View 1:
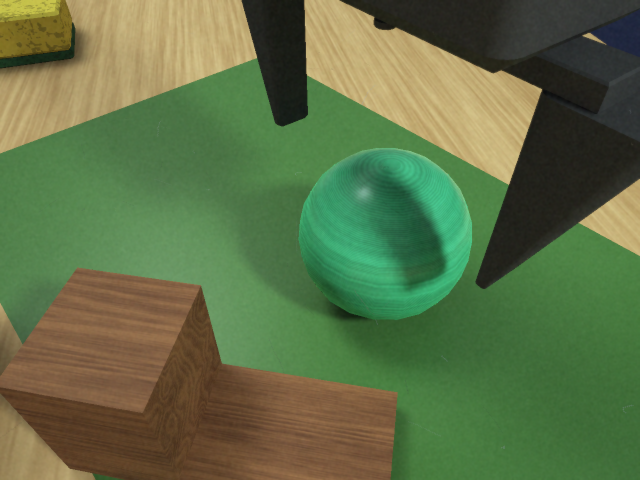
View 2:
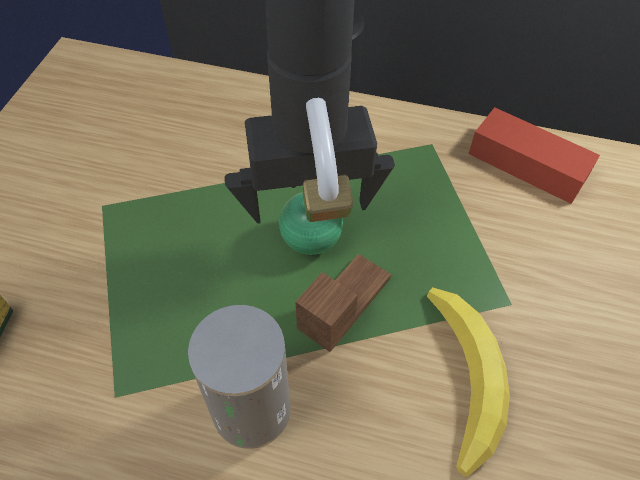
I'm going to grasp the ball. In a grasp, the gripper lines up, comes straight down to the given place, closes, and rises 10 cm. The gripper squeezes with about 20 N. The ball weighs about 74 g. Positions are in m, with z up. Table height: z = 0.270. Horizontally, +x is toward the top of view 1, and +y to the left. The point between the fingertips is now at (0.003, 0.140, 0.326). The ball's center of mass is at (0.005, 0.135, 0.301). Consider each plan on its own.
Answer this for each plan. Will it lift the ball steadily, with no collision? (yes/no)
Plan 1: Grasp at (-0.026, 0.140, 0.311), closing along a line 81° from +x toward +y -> no
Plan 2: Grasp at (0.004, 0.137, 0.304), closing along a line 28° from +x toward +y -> yes
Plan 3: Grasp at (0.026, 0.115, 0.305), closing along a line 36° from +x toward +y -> no
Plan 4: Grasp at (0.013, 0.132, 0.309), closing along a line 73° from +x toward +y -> yes
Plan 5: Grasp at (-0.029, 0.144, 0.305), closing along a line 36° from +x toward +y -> no
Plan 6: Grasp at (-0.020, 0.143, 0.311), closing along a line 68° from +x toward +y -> no
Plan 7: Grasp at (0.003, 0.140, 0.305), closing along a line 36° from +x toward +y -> yes
